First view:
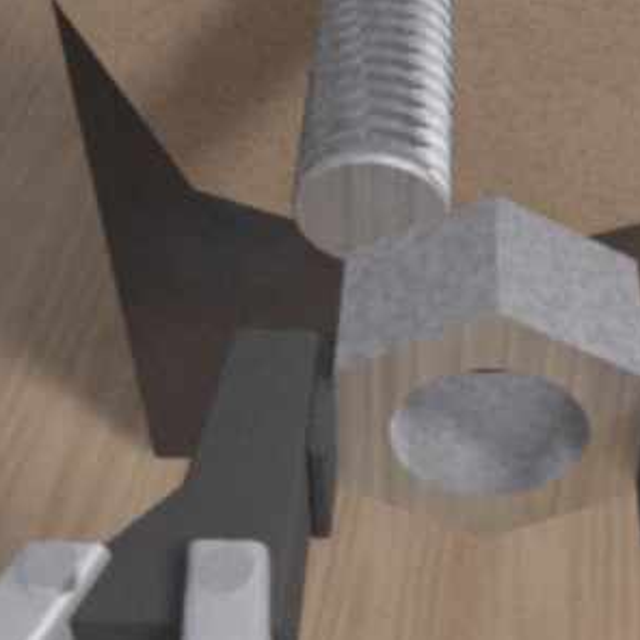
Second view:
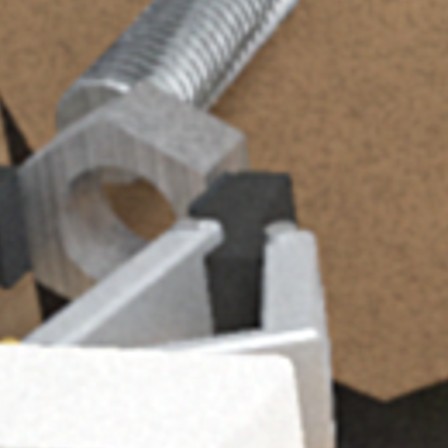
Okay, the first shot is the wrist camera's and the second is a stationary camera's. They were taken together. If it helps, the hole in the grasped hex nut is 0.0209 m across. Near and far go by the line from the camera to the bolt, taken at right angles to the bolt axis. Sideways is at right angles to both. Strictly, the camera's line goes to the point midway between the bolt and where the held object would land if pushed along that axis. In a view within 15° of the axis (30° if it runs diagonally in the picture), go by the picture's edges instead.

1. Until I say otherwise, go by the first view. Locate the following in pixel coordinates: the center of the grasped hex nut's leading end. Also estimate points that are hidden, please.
(487, 312)
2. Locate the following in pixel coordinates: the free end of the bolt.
(371, 215)
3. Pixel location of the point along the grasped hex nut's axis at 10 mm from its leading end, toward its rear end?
(488, 381)
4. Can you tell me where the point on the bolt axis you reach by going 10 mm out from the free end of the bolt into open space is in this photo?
(366, 280)
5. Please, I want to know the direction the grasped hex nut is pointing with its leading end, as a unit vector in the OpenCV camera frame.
[0.01, -0.59, 0.81]
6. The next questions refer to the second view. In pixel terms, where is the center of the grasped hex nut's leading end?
(161, 185)
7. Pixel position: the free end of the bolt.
(107, 134)
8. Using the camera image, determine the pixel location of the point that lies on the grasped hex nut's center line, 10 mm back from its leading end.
(136, 209)
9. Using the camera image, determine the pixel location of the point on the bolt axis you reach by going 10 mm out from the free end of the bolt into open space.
(82, 161)
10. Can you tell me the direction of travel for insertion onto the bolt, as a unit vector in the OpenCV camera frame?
[0.29, -0.37, 0.88]
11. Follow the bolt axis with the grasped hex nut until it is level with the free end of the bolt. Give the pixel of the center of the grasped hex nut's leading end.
(189, 153)
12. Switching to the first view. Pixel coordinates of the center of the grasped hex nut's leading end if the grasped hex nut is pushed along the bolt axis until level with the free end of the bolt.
(486, 236)
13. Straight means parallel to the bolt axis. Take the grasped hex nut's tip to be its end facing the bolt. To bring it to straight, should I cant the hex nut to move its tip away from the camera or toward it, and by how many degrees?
Tip toward the camera, 5°
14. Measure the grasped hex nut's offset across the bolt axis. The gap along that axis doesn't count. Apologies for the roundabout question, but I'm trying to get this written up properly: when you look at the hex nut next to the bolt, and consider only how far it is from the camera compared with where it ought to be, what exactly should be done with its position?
Move it closer to the camera
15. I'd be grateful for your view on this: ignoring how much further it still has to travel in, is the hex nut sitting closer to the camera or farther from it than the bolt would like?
farther
